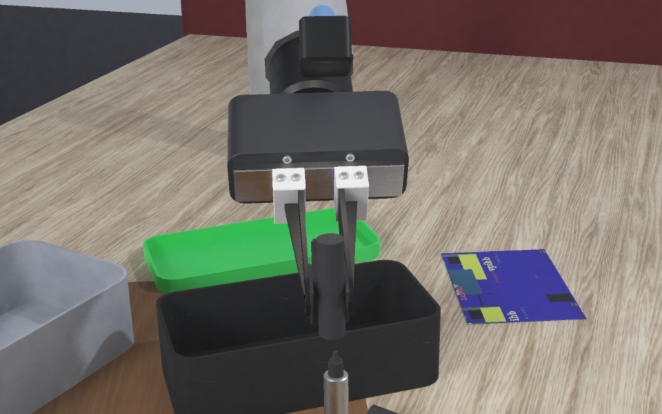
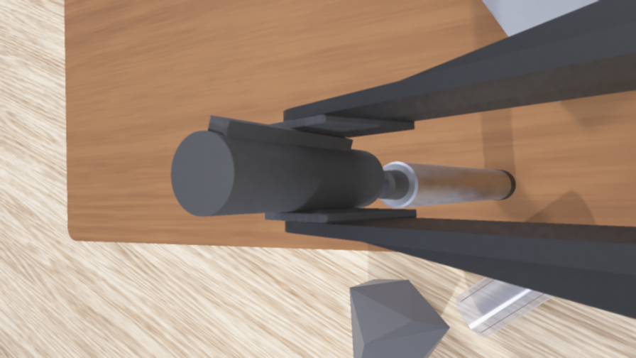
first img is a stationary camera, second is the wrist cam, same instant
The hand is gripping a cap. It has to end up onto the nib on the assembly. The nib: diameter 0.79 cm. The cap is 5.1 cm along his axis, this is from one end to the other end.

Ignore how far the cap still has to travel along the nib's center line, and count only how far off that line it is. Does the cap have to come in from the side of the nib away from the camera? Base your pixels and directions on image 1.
Yes
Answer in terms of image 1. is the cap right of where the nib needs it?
no
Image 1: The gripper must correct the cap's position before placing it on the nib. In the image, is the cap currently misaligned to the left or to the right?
To the left
